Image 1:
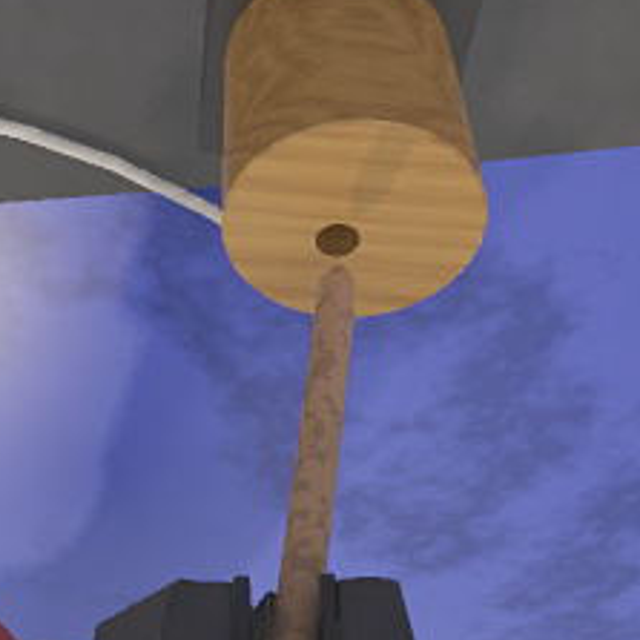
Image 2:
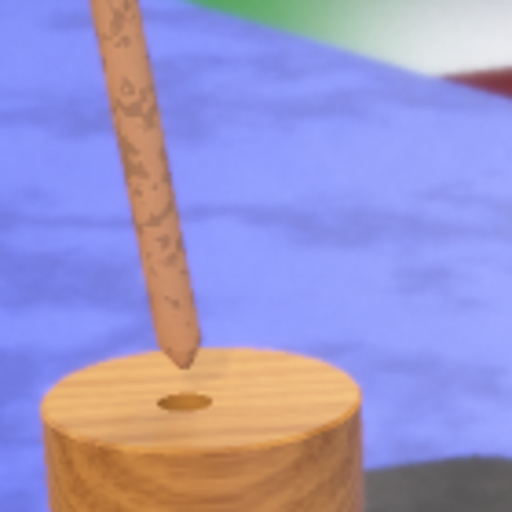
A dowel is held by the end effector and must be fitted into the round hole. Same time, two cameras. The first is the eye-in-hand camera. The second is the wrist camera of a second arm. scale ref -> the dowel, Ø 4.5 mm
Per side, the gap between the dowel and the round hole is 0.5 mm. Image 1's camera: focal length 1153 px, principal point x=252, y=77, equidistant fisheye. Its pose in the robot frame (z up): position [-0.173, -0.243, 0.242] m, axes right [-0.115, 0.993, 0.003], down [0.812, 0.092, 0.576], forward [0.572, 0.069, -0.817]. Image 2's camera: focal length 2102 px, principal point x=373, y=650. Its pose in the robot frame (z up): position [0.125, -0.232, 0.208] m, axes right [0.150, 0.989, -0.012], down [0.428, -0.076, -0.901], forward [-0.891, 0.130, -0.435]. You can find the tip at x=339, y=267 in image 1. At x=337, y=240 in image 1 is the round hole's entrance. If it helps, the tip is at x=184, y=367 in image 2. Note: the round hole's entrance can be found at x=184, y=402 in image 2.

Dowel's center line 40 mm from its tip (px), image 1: x=304, y=558
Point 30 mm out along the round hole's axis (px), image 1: x=353, y=435
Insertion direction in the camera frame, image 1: [0.00, -0.58, 0.82]
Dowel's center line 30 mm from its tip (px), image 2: x=127, y=69
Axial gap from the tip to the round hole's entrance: 3.9 mm
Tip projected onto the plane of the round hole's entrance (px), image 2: x=186, y=405
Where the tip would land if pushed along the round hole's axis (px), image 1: x=337, y=245

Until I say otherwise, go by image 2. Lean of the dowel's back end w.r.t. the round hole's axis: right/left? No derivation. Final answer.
Left

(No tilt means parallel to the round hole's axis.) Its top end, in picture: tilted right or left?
left

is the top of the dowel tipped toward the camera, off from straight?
yes

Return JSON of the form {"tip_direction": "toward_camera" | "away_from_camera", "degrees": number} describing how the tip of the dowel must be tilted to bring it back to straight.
{"tip_direction": "toward_camera", "degrees": 4}

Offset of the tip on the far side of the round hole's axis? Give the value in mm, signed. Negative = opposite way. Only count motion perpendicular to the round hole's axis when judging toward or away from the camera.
-0.8

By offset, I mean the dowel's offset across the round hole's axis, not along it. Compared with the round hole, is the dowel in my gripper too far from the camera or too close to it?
It's too close to the camera.
